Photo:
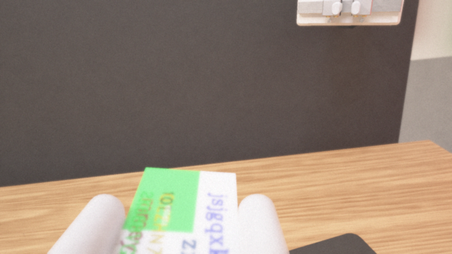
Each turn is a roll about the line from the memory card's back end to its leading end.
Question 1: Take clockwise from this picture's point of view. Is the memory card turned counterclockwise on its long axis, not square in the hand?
no
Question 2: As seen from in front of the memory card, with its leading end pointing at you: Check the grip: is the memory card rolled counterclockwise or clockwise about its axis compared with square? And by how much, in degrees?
counterclockwise, 5°
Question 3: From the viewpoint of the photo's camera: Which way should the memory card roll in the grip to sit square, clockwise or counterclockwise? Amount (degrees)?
counterclockwise, 5°
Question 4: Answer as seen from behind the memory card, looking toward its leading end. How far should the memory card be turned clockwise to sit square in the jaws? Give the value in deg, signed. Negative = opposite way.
-5
